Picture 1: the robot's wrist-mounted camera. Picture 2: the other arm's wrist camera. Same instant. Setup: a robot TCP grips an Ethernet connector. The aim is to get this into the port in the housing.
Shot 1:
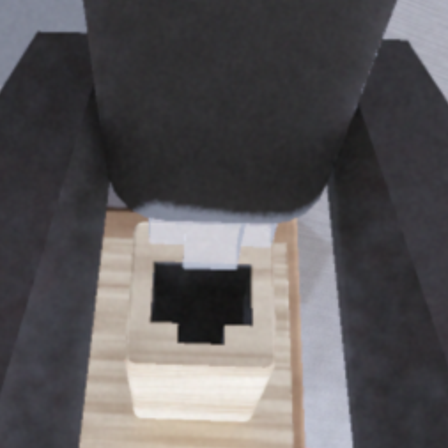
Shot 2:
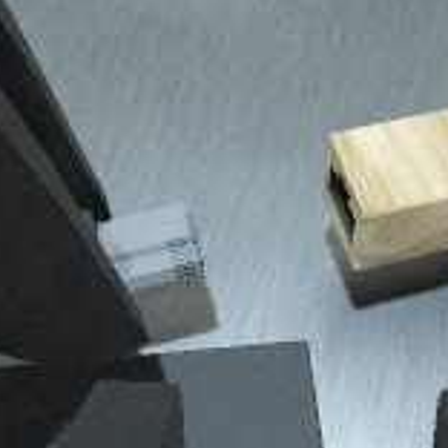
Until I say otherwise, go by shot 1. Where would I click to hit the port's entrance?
(202, 292)
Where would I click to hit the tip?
(210, 212)
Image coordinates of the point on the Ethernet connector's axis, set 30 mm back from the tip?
(227, 59)
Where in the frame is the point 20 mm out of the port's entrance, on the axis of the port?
(208, 237)
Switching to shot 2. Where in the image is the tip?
(194, 242)
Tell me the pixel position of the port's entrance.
(341, 204)
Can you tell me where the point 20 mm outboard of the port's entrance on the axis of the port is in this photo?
(223, 232)
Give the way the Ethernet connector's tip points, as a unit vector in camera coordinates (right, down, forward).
[0.95, -0.24, 0.19]
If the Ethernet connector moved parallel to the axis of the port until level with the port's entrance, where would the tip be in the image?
(340, 207)
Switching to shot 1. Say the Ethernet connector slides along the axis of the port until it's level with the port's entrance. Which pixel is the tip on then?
(202, 285)
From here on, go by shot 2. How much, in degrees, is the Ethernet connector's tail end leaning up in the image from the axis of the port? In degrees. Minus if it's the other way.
0.0
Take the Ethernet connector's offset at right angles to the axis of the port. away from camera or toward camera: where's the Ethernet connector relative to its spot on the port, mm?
away from camera, 1 mm
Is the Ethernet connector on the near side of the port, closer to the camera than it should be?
No
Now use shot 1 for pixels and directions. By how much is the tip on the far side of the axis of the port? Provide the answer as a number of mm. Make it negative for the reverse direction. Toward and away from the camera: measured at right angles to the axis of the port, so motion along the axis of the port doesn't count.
1
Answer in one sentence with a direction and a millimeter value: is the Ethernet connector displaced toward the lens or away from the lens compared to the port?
It is displaced 1 mm away from the lens.
